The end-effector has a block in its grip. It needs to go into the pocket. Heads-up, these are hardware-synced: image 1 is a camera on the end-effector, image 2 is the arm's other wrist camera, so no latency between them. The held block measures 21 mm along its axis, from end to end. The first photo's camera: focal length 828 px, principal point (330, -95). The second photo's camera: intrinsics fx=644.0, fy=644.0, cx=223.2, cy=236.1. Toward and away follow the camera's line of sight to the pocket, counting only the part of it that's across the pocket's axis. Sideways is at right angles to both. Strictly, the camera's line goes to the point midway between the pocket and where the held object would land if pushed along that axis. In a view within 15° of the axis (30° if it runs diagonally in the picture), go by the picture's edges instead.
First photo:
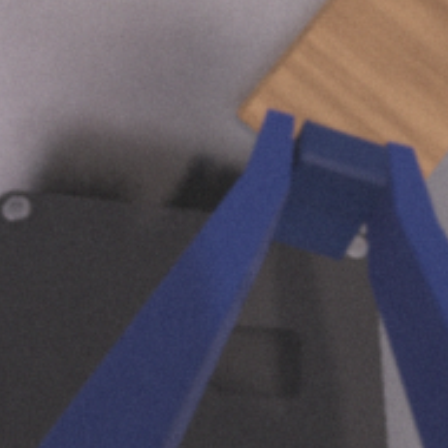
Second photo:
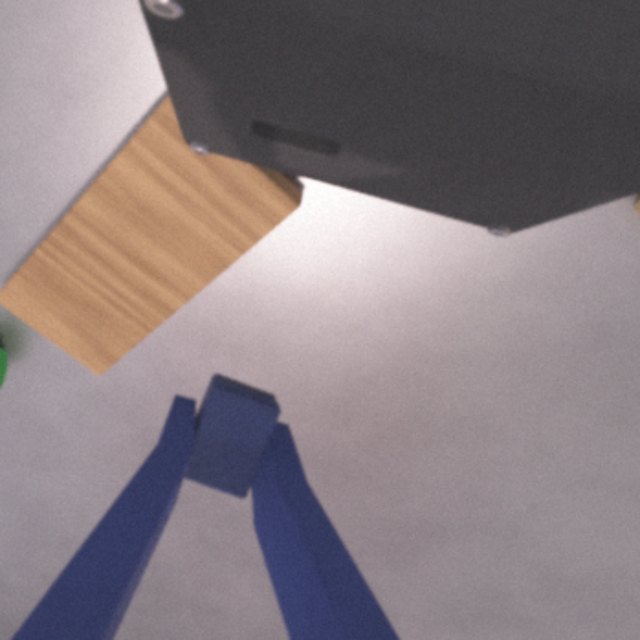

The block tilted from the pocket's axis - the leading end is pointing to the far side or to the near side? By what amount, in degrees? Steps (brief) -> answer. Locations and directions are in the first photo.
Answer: Leading end at (300, 230)
20 mm back along its center line: (346, 151)
If it were straight, that would be at (334, 165)
The difference has a component of 20.2 px to the far side
At about 5.44 px/mm, that's 20.2 / 5.44 = 3.7 mm
Its rear end leans asin(3.7 / 20) = 11° that way, so its leading end points to the near side
Final answer: Near side, 11°

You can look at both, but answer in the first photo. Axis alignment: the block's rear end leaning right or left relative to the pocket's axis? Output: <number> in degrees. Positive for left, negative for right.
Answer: -1

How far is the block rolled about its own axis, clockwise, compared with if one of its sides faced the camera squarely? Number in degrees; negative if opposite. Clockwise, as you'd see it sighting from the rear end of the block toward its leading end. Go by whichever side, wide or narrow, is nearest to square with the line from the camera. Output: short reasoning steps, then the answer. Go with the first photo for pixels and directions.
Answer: Across its leading end, its midline runs from (263, 218) to (337, 241)
Square to the camera, that would run from (267, 208) to (335, 252)
So it's rolled about 19° counterclockwise
Final answer: -19

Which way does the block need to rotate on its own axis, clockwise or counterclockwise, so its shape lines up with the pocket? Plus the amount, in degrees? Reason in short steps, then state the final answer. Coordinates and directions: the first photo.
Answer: Across its leading end, its midline runs from (263, 218) to (337, 241)
Matched to the pocket, that would run from (263, 223) to (337, 236)
So it's rolled about 8° clockwise
Final answer: Counterclockwise, 8°

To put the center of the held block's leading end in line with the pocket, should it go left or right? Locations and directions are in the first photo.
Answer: Right

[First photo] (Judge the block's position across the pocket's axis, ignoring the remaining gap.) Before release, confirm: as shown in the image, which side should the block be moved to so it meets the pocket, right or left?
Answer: Right
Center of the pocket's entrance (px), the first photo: (258, 358)
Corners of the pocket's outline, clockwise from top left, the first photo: (214, 320), (303, 328), (303, 397), (209, 390)
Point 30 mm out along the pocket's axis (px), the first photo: (294, 294)
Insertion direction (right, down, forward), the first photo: [-0.28, 0.73, 0.62]
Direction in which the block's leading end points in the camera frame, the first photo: [-0.37, 0.80, 0.48]
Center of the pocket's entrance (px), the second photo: (293, 141)
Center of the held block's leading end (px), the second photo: (247, 388)
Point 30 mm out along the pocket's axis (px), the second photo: (255, 277)
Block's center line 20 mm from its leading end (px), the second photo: (211, 478)
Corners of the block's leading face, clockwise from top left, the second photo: (216, 372), (275, 394), (280, 405), (218, 382)
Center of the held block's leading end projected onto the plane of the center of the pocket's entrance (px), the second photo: (314, 147)
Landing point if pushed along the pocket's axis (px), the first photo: (236, 353)

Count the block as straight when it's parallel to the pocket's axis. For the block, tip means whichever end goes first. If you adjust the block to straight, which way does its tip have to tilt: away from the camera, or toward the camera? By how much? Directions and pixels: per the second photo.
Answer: Away from the camera, 9 degrees

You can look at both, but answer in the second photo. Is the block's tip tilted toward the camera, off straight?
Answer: Yes.
